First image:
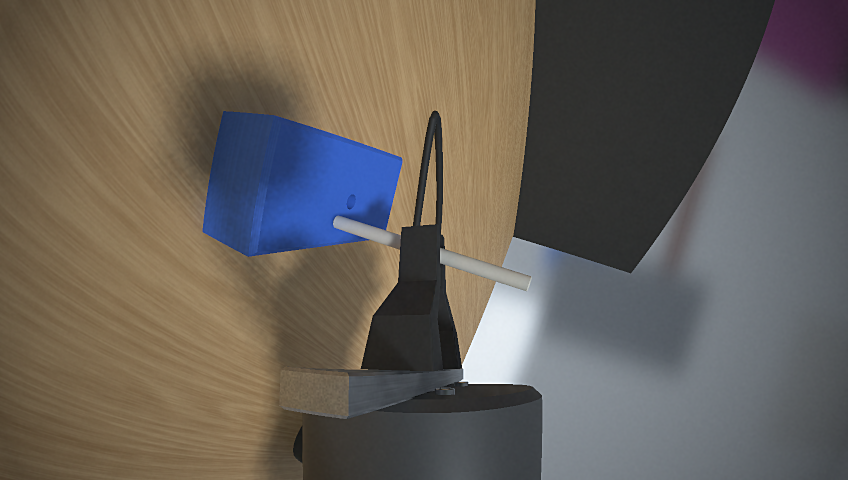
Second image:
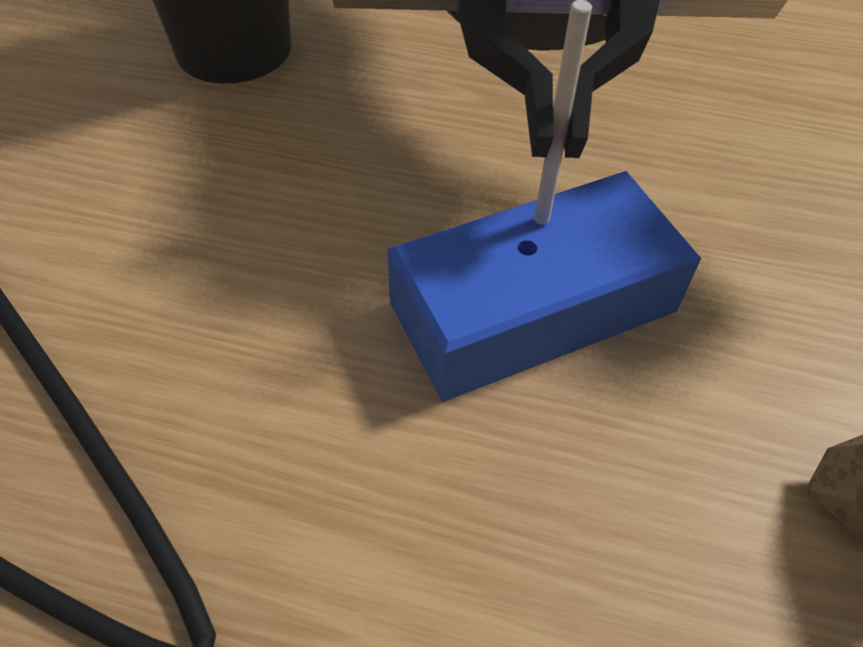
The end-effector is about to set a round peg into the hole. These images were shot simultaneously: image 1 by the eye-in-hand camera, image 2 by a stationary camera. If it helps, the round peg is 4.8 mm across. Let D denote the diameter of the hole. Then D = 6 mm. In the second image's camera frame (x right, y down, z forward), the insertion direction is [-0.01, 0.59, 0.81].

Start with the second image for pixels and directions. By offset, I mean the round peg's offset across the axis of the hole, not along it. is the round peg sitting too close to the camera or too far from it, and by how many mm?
too far from the camera, 11 mm
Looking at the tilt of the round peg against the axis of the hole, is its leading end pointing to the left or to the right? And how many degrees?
0 deg
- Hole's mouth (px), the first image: [351, 201]
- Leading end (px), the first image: [336, 221]
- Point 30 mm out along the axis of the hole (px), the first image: [420, 222]
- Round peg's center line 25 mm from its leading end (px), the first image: [395, 240]
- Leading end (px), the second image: [541, 219]
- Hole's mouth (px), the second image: [527, 247]
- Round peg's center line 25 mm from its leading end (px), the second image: [553, 157]
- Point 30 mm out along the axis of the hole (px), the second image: [540, 173]
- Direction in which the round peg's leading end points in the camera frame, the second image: [-0.01, 0.59, 0.81]
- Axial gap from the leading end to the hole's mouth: 1 mm
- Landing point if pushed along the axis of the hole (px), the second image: [541, 222]
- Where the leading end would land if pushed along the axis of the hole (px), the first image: [333, 220]
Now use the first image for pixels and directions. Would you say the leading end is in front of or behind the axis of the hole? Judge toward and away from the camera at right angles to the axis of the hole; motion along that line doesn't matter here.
In front
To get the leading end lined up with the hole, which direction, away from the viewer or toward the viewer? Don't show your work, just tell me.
Away
